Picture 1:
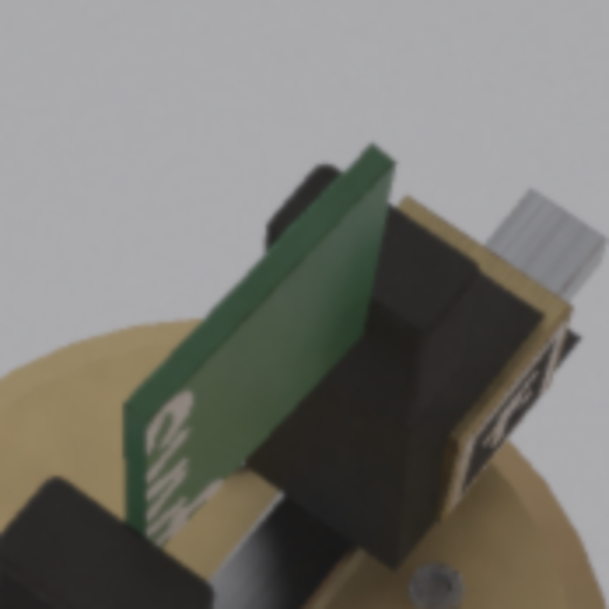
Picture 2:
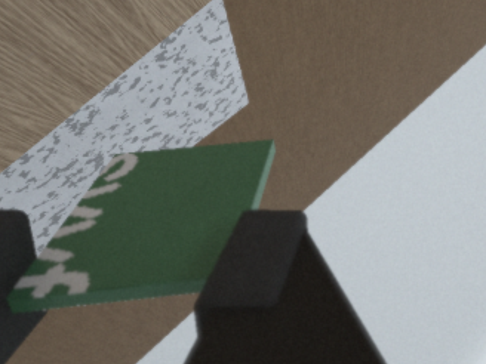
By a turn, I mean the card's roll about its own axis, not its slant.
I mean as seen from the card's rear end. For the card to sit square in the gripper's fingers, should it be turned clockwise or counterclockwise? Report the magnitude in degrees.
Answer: clockwise, 4°

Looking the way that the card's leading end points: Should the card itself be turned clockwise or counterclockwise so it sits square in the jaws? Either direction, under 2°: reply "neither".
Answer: clockwise

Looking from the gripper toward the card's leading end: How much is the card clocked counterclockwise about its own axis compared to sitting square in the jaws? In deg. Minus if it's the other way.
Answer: 4

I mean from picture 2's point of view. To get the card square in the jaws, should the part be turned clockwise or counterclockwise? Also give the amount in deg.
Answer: clockwise, 4°
